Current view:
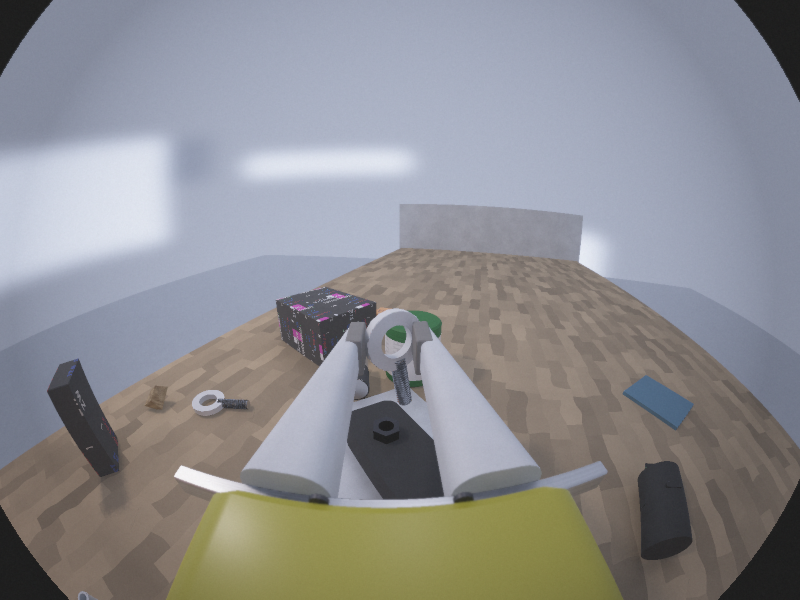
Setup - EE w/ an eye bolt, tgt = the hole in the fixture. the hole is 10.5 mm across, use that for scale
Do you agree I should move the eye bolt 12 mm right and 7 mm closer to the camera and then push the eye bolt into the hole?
Not yet. That move goes the wrong way. Tilt the eye bolt's back end 8° right, pivoting on its tip. Move the eye bolt 12 mm left and 7 mm closer to the camera. Then slide it straight in.
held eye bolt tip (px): [404, 401]
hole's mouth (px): [386, 425]
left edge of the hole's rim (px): [378, 425]
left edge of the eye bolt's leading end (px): [397, 401]
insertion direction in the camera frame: [0.00, 0.96, 0.28]
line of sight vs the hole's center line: 46°
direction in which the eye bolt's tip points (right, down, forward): [0.15, 0.95, 0.29]
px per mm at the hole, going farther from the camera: 1.0
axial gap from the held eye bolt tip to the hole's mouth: 16 mm
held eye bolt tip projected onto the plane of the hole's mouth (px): [404, 418]
